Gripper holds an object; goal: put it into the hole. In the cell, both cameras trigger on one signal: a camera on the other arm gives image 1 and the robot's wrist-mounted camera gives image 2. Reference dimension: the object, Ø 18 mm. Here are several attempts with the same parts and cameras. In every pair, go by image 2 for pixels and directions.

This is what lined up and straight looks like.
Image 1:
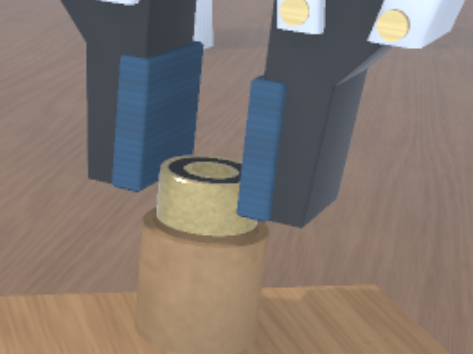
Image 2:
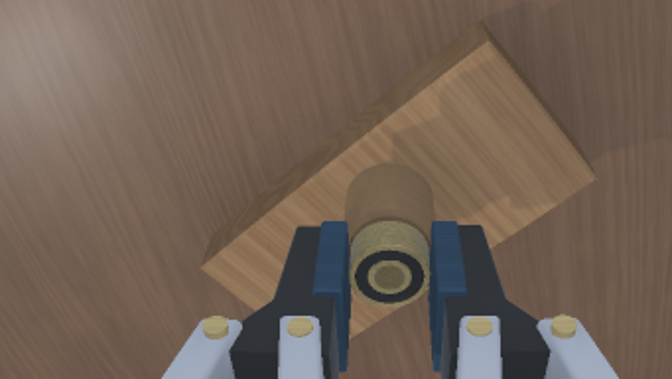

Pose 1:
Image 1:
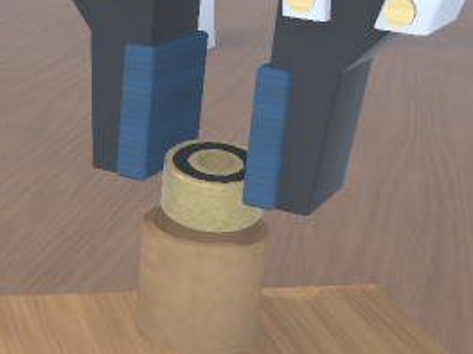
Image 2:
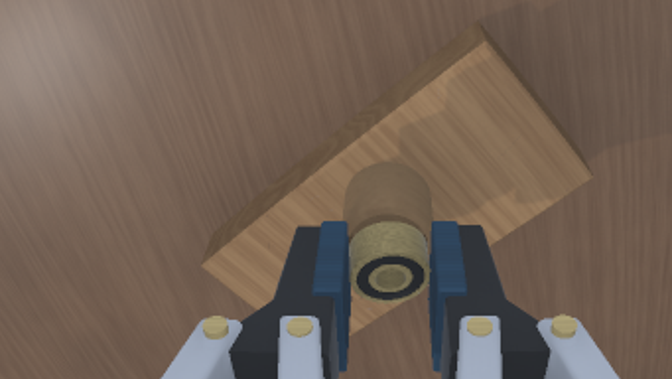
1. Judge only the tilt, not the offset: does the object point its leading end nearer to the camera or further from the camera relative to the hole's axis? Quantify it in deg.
nearer, 10°
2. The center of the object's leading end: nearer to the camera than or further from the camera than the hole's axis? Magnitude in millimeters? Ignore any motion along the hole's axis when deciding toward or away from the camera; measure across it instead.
nearer, 1.7 mm

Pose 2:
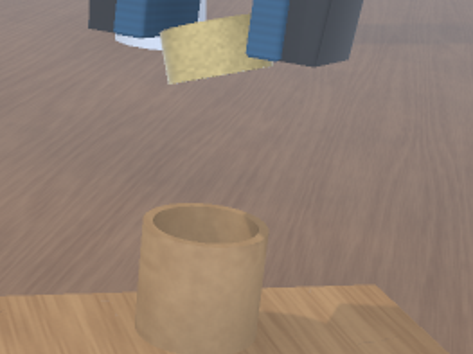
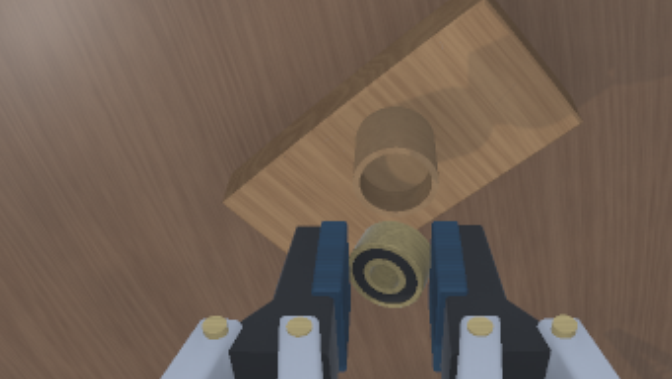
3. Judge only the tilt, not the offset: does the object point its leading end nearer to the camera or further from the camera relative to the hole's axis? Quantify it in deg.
further, 6°
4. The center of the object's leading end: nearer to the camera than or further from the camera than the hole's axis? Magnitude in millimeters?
further, 0.2 mm

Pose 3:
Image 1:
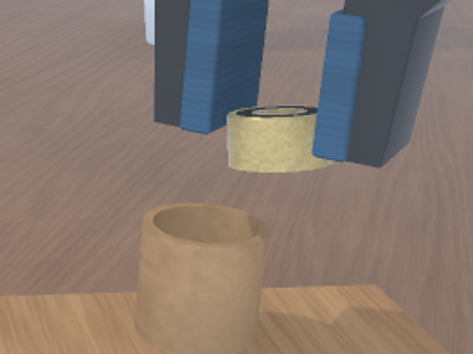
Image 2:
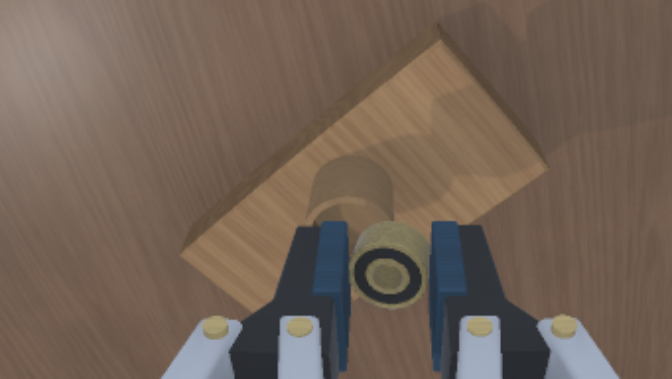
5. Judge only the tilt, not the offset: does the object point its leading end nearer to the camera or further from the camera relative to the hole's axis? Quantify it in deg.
further, 3°
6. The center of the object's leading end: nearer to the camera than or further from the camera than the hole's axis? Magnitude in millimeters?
nearer, 4.1 mm

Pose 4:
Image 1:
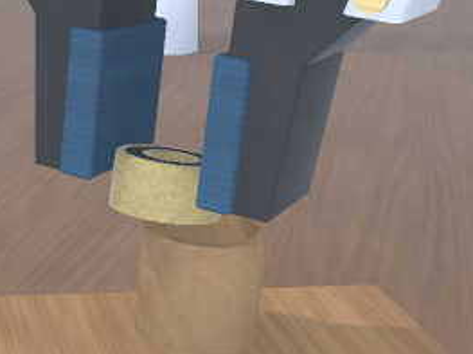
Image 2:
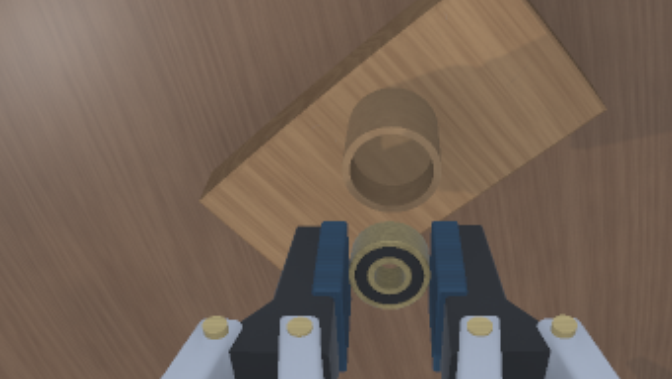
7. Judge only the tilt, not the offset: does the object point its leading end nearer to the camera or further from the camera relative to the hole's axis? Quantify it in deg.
further, 7°
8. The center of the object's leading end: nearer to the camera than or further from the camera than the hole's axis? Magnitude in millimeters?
further, 18.0 mm
